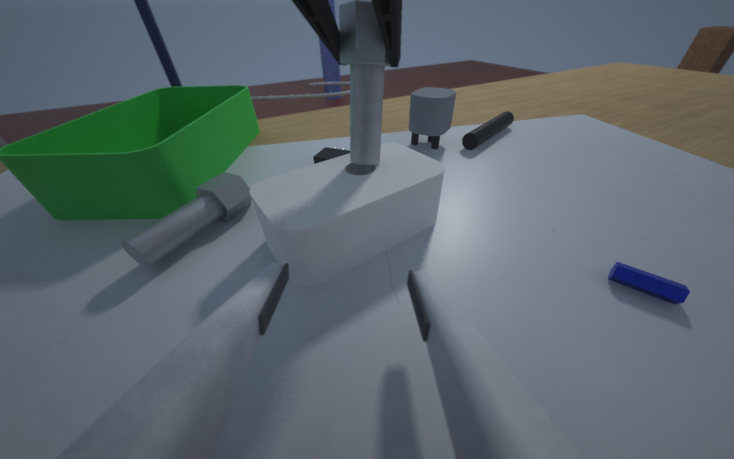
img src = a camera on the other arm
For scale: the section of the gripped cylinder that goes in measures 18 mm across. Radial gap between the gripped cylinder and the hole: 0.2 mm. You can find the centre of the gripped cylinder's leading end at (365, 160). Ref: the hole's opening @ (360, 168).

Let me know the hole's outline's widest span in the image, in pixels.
31 px
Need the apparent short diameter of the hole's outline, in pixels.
14 px
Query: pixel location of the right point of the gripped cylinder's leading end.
(379, 161)
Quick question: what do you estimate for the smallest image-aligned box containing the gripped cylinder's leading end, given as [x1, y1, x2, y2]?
[350, 157, 379, 164]
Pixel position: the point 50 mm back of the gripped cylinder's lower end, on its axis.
(367, 64)
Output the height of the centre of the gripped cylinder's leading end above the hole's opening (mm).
1.8 mm
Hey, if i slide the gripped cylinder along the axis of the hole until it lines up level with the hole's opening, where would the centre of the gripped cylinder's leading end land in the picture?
(365, 163)
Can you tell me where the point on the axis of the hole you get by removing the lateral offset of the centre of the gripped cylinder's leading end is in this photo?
(360, 165)
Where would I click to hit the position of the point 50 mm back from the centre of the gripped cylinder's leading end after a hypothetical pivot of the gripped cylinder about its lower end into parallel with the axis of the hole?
(361, 64)
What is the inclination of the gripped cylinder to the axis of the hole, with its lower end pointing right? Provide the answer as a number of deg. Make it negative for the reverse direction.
-4
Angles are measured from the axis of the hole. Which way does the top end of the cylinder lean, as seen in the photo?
Right
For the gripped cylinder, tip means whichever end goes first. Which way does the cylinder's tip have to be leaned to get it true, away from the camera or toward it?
Away
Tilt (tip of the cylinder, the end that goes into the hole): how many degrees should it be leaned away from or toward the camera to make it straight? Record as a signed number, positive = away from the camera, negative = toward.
10°
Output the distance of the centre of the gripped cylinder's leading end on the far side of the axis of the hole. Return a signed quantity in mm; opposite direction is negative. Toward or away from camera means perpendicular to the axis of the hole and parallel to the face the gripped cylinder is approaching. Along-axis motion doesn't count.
5.9
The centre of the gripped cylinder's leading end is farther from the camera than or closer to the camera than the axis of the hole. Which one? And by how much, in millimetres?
farther, 5.9 mm
